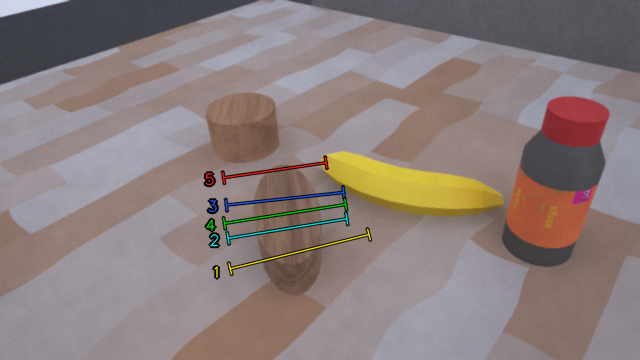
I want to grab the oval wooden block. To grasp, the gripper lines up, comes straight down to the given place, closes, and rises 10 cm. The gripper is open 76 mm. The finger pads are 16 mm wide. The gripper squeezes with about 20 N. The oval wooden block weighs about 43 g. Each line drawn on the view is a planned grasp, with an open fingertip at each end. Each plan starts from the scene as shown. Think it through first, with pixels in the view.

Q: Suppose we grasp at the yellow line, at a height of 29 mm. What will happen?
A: Open fingertips: (230, 268) and (368, 234)
Way in: clear.
Between the pads: nothing. They close 5 mm short of it.
Answer: The fingers miss it, and close on air.

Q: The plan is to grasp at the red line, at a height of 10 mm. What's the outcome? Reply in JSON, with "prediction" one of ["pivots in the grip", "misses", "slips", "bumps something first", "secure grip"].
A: Open fingertips: (223, 177) and (326, 162)
Way in: a finger hits the banana at (333, 155).
Answer: {"prediction": "bumps something first"}
